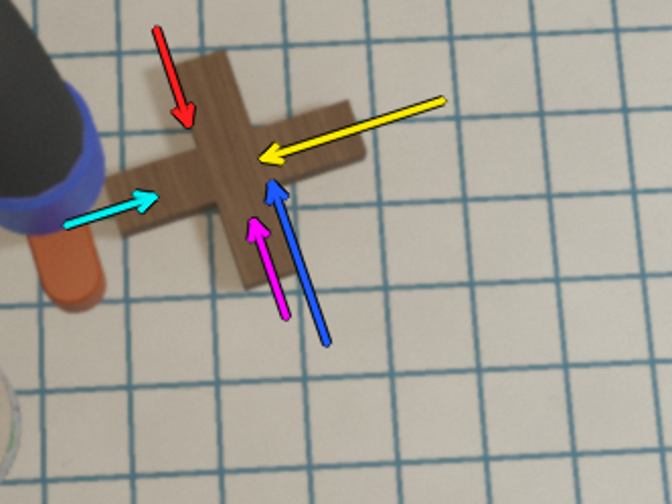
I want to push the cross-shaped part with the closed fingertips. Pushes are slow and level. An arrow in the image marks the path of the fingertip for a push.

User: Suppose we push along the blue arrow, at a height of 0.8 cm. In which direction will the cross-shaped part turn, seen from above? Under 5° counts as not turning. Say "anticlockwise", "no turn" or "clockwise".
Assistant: anticlockwise
